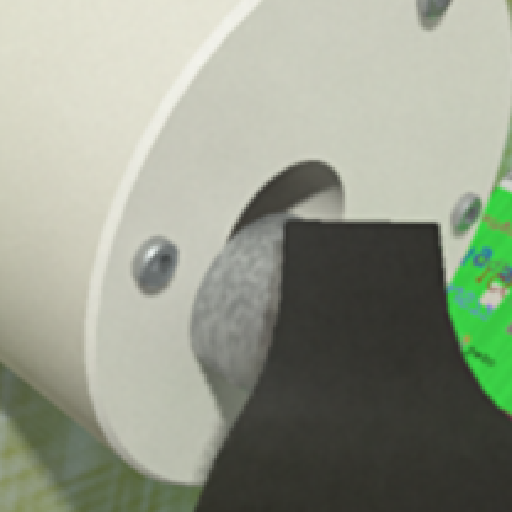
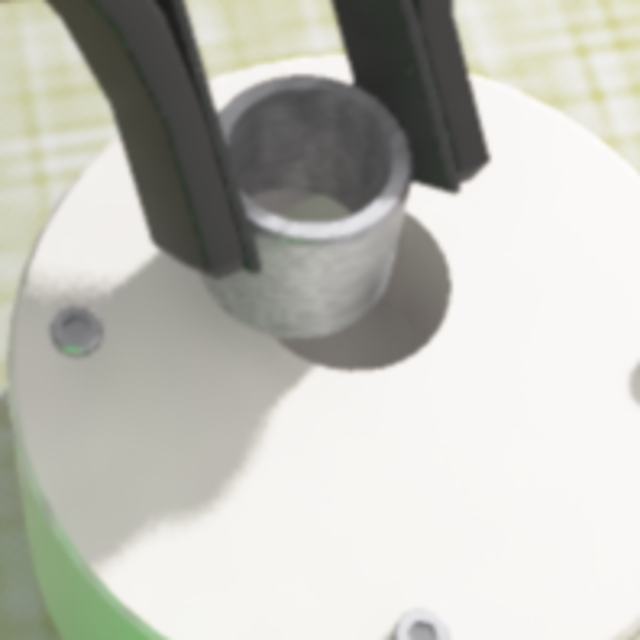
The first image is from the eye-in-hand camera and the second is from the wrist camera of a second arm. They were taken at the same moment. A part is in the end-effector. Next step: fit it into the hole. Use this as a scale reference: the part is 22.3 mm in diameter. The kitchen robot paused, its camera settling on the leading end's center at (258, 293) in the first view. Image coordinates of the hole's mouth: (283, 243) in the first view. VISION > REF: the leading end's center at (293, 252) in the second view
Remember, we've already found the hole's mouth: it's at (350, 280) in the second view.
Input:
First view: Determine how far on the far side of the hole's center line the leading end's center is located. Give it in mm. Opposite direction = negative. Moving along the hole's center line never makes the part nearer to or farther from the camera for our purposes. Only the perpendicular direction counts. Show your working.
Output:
The first view: leading end at (258, 293), hole at (283, 243)
The second view: leading end at (293, 252), hole at (350, 280)
Let g be the gap along the axis, d the offset away from the first view's camera, and s the offset downward in the first view
s ≈ 7.1 mm
In the first view it looks 0.5 mm out along the axis: 0.84 g + 0.55 d - 0.01 s = 0.5
In the second view it looks 1.8 mm out along the axis: 0.47 g - 0.87 d + 0.12 s = 1.8
Solving: g = 1.0 mm, d = -0.5 mm
Answer: -0.5
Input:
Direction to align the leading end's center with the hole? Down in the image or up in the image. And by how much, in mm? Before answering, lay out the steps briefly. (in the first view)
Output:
Leading end at (258, 293), hole at (283, 243)
Gap along the axis ≈ 1.0 mm
Pushed straight in, it lands at (252, 290)
Its miss has a component of 55.9 px down in the image
Scale that way ≈ 7.84 px/mm
Offset = 55.9 / 7.84 = 7.1 mm
Answer: 7.1 mm up
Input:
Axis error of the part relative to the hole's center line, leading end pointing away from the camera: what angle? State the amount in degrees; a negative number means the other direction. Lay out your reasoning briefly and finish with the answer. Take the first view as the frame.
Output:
If it were straight, the part would be seen about 57° from end-on
It's seen about 53° from end-on
Its tail end leans 57 - 53 = 4° towards the camera, so its leading end points away from the camera
Answer: 4
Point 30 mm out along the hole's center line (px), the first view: (468, 357)
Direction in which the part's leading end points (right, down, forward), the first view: [-0.69, -0.48, 0.54]
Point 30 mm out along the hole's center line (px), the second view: (378, 143)
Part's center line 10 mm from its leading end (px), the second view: (301, 205)
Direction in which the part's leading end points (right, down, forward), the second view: [-0.03, 0.57, 0.82]
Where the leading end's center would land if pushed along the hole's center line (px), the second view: (292, 256)
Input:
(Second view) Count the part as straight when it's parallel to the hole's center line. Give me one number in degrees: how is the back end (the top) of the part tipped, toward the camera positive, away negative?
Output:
-4°
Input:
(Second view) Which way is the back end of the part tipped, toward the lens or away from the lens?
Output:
Away from the lens
